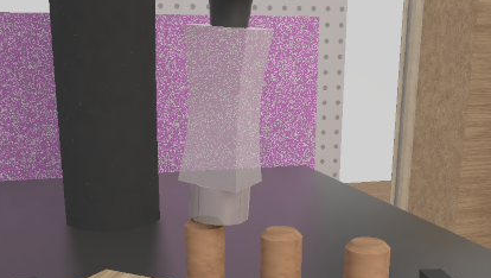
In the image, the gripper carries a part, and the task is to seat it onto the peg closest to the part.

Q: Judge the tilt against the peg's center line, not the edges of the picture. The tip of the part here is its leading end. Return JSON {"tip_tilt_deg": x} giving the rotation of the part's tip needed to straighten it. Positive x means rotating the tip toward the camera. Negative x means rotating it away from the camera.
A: {"tip_tilt_deg": 4}
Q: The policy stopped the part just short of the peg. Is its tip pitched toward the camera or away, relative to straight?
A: Its tip is pitched away from the camera.
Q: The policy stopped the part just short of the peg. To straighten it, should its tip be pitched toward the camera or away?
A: Its tip should be pitched toward the camera.
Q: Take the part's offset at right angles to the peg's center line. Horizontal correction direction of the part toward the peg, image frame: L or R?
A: L
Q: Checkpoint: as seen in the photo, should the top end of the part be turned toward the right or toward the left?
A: left
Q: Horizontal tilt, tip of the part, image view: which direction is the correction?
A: Right
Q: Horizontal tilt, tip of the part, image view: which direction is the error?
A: Left
